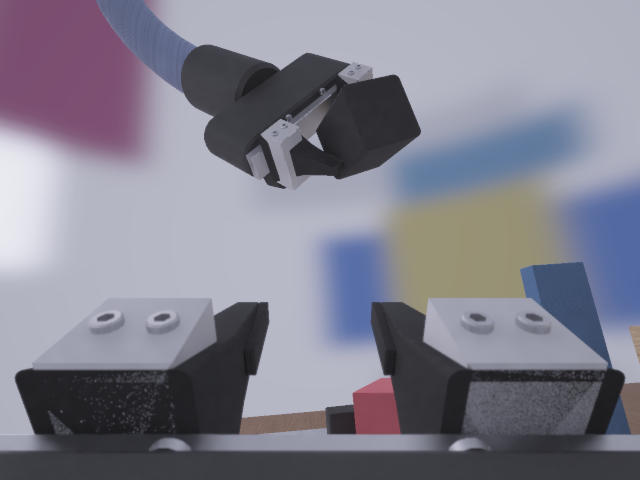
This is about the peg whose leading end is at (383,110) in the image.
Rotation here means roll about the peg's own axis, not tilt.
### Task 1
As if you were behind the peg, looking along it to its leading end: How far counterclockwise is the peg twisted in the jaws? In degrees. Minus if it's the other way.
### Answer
23.5
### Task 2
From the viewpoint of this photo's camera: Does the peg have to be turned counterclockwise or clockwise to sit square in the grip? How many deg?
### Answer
counterclockwise, 23.5°
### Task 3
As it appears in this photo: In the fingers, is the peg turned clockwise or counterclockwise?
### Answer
clockwise
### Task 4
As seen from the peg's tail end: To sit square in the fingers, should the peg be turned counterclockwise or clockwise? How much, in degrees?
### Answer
clockwise, 23.5°
